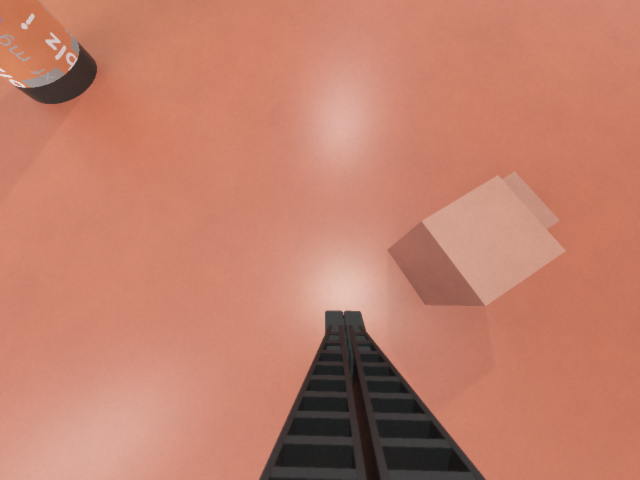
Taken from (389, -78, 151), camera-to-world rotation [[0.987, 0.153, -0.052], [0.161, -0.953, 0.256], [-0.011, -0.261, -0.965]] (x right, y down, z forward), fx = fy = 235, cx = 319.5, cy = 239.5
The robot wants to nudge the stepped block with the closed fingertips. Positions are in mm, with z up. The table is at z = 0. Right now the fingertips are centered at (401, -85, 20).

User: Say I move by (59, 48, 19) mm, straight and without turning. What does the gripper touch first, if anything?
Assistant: The stepped block

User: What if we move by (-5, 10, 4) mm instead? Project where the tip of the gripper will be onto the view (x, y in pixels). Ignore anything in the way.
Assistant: (335, 301)
